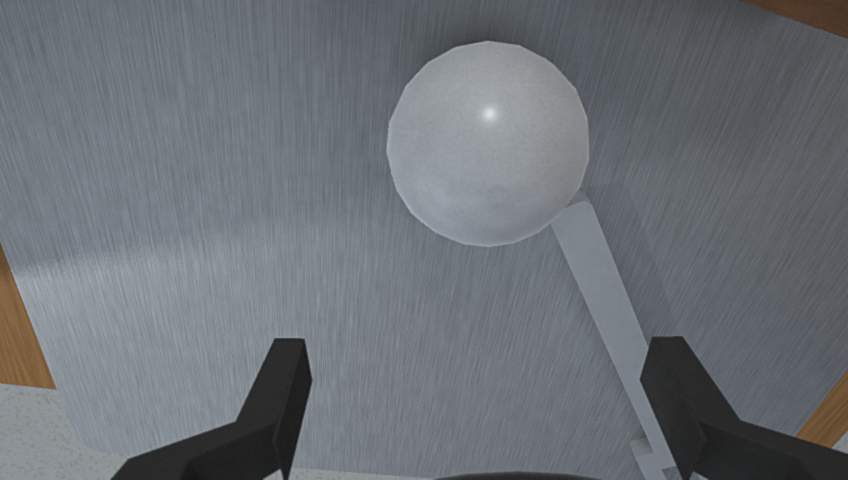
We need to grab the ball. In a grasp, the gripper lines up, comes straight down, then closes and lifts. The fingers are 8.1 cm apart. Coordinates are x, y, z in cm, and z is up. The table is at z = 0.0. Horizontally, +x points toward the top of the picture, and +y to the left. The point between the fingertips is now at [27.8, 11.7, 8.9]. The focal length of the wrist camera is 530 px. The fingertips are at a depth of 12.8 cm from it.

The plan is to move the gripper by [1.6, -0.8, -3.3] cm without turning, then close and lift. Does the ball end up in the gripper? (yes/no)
no

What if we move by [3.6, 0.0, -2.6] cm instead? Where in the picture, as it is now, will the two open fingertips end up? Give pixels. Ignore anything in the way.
[312, 179] and [642, 176]
